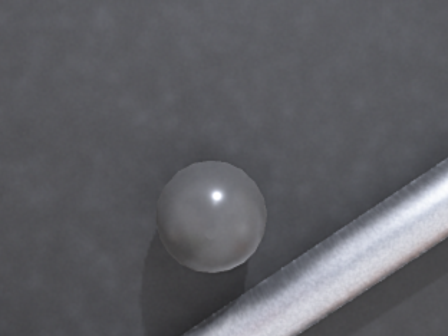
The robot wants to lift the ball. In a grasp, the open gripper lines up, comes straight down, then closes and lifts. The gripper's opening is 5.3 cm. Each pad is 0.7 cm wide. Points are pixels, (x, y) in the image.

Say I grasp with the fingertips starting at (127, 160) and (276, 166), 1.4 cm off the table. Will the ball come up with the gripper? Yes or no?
No
